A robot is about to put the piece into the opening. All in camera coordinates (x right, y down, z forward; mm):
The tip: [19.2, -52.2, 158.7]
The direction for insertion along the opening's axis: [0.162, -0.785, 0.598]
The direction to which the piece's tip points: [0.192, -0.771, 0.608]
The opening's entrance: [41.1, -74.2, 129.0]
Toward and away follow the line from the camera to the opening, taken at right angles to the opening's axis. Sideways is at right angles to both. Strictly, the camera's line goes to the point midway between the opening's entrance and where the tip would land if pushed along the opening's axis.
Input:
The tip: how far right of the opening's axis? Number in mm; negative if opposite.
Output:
-25.1
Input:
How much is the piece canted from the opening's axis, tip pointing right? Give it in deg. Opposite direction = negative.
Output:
2
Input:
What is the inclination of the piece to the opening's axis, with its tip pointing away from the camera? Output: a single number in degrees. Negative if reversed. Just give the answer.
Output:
1
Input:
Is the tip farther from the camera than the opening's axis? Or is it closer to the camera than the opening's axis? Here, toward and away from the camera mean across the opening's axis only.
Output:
Farther
